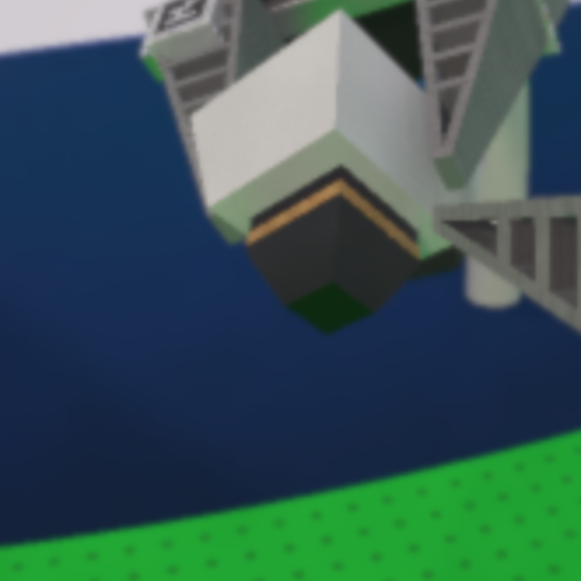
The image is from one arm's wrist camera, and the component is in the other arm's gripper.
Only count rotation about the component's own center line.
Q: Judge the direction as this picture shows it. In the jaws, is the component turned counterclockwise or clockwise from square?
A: Counterclockwise

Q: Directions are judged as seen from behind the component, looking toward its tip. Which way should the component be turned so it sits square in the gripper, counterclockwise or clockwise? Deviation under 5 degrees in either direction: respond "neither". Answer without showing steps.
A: Counterclockwise

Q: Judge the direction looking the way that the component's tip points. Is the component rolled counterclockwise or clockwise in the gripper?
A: Clockwise

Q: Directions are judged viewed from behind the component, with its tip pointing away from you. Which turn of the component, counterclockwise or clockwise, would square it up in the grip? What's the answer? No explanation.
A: Counterclockwise
